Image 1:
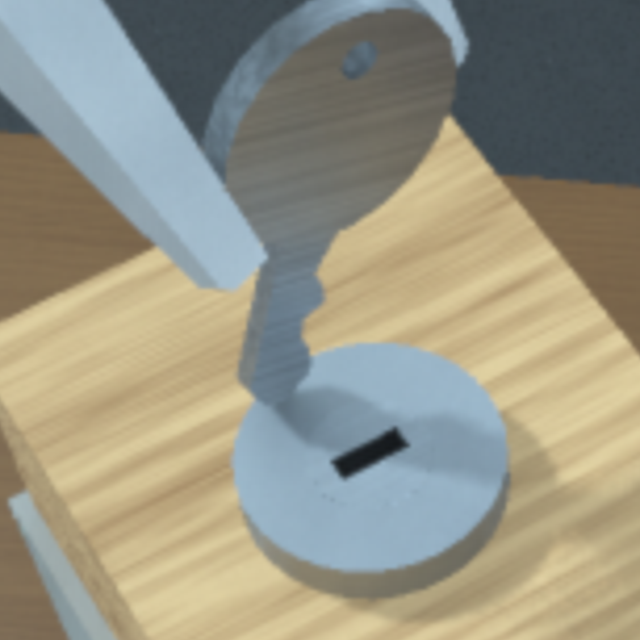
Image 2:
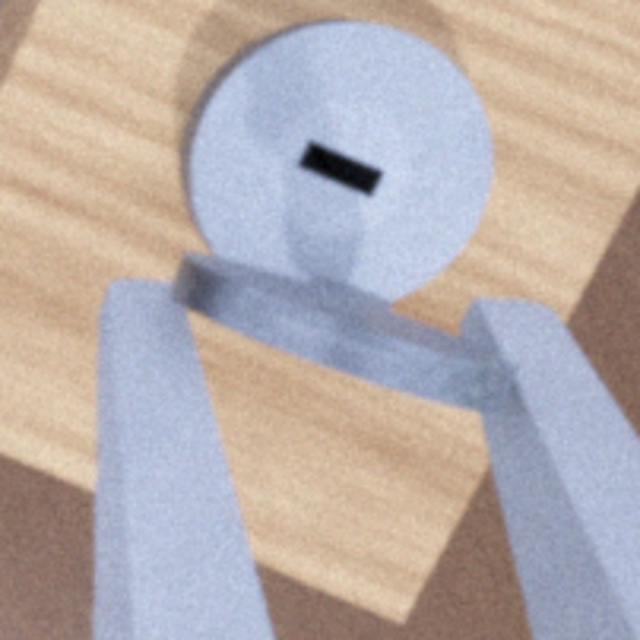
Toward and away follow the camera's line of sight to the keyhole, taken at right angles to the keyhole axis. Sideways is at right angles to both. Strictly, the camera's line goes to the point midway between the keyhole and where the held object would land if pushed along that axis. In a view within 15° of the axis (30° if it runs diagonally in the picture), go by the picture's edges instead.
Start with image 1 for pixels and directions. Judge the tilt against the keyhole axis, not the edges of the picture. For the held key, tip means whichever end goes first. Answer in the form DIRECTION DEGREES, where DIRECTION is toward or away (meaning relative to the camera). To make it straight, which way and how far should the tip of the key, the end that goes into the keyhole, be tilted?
away 7

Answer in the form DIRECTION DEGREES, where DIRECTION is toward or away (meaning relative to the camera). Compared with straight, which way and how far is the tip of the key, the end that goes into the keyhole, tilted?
toward 7

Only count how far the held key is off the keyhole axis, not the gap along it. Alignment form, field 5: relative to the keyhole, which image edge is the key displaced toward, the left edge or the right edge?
Left edge

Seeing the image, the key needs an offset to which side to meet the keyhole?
The right

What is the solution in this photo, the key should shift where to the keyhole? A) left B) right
B

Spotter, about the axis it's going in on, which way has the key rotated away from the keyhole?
Counterclockwise

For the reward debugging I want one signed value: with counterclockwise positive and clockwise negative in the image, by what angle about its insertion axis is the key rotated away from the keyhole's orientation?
6°

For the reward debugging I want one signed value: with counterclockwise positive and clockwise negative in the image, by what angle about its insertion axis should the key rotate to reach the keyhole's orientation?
-6°

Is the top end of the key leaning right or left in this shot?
Right.

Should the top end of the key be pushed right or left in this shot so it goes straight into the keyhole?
Left.

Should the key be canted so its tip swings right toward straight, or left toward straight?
Right

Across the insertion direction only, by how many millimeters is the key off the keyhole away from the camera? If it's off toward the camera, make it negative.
+9 mm

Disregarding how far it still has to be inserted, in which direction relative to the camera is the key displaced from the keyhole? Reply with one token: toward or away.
away

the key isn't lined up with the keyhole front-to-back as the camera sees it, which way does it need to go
forward, toward the camera

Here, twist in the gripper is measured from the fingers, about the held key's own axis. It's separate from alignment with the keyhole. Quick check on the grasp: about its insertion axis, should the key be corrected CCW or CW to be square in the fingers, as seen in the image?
CCW

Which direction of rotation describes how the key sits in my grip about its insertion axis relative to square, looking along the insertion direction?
Clockwise
